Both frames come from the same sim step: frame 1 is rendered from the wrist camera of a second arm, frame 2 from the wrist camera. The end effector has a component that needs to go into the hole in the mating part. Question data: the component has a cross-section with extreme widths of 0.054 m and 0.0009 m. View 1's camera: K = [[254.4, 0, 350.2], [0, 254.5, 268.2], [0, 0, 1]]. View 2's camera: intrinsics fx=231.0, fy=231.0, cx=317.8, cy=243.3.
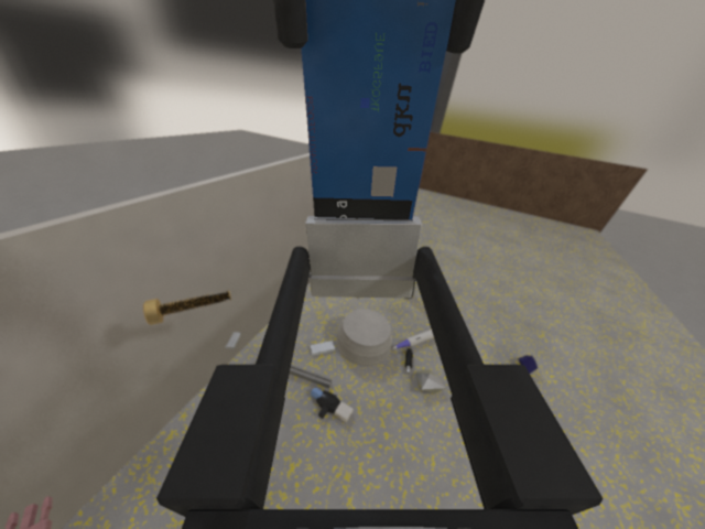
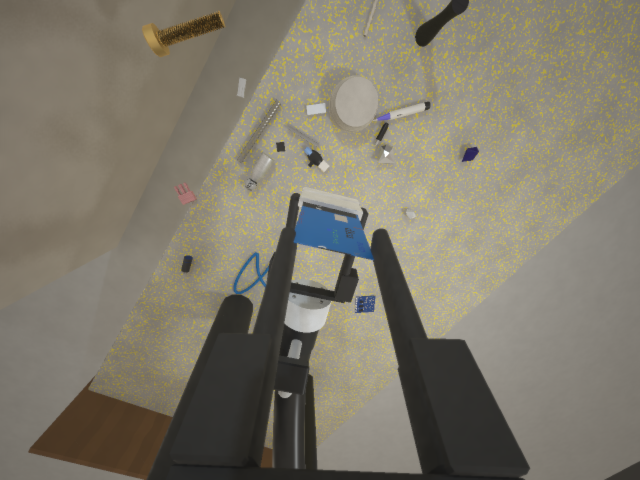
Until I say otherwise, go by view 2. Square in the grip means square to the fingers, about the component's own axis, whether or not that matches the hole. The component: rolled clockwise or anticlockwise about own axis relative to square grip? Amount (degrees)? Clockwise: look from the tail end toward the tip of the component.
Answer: 13 deg clockwise
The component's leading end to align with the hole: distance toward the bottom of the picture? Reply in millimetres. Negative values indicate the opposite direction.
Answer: 0.1
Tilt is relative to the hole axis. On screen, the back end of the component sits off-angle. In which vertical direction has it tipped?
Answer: Down
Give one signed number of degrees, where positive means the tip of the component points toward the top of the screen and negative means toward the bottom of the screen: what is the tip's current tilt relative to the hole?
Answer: 4
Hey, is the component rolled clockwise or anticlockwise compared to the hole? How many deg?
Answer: 0 deg
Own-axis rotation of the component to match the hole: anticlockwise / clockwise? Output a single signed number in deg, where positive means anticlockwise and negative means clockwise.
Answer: 0
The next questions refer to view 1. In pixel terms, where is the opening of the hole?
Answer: [363, 219]
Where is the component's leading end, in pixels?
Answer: [363, 218]
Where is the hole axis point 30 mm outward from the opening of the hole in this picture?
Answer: [365, 162]
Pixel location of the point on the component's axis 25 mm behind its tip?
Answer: [366, 172]
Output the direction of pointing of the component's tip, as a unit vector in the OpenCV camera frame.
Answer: [-0.02, 0.77, 0.64]
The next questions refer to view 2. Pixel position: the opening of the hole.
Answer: [330, 209]
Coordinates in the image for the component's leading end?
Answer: [330, 209]
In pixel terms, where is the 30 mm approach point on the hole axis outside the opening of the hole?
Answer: [331, 217]
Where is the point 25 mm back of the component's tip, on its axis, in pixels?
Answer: [331, 218]
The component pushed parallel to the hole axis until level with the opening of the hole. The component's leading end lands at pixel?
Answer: [330, 209]
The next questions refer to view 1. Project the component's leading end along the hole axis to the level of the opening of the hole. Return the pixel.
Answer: [363, 219]
